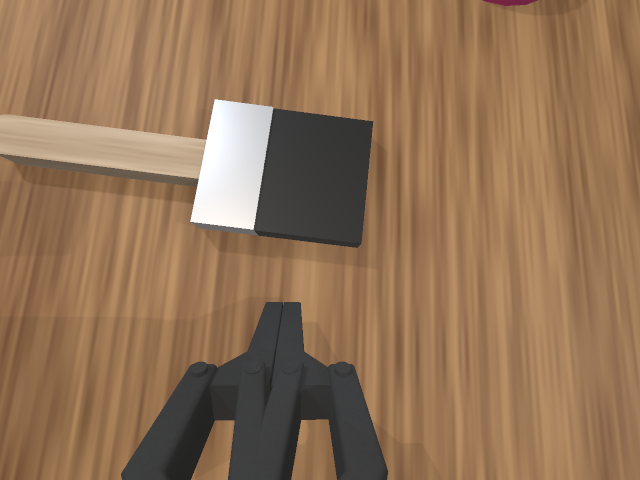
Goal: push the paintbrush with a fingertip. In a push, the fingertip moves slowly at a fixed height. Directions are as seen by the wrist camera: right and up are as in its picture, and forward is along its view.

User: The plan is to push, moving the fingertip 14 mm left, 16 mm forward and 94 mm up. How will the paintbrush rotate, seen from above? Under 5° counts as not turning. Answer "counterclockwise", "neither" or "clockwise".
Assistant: counterclockwise
